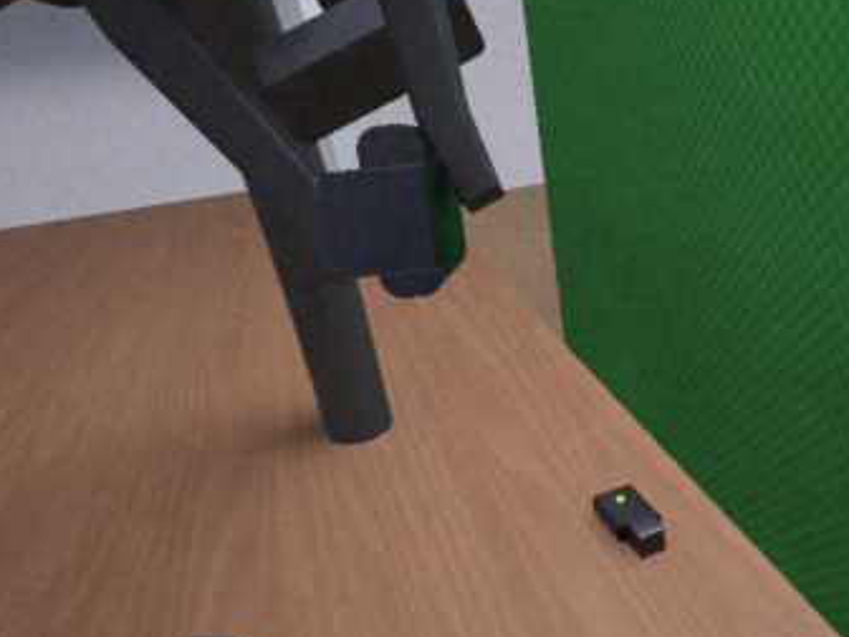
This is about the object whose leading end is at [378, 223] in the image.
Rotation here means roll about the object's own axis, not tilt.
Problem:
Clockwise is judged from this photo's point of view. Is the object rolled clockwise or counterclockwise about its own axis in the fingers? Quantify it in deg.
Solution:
clockwise, 22.6 degrees

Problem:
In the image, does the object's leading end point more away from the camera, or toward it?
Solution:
toward

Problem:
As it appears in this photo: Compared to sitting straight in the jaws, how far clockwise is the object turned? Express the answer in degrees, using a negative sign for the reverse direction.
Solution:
22.6

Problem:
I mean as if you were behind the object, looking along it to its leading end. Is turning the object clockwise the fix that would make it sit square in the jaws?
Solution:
yes

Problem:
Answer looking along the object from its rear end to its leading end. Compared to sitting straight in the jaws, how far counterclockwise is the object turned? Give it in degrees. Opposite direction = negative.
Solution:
22.6
